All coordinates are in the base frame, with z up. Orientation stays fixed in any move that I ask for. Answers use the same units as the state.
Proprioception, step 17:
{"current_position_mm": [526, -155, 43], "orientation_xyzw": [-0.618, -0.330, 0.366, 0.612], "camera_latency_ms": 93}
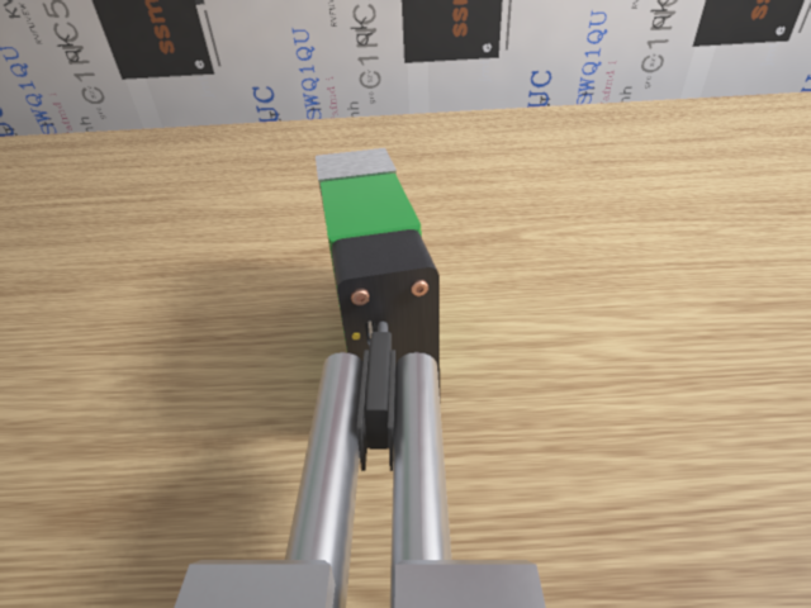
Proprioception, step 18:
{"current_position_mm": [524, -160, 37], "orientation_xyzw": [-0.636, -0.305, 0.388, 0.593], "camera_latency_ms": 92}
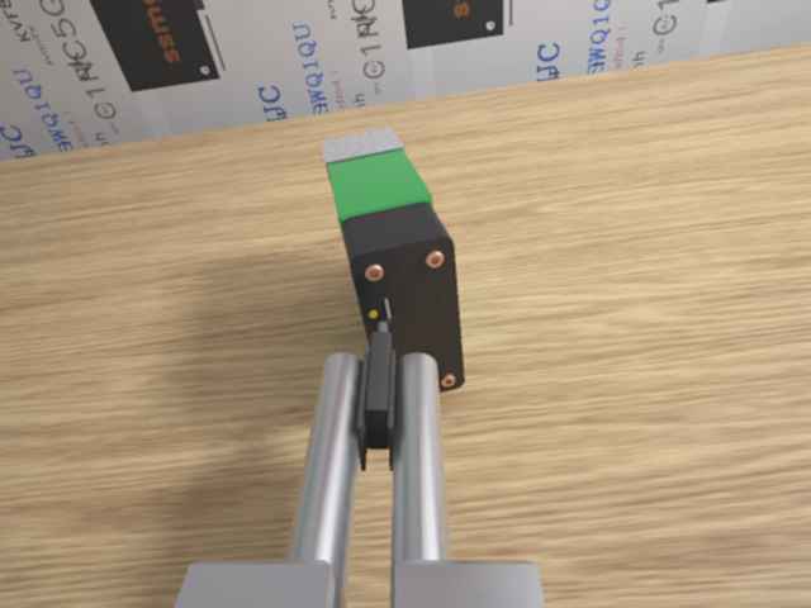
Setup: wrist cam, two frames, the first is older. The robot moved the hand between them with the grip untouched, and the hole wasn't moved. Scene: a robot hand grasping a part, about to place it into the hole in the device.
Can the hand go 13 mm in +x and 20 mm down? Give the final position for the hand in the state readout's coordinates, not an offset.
[537, -160, 17]

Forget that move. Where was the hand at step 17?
[526, -155, 43]
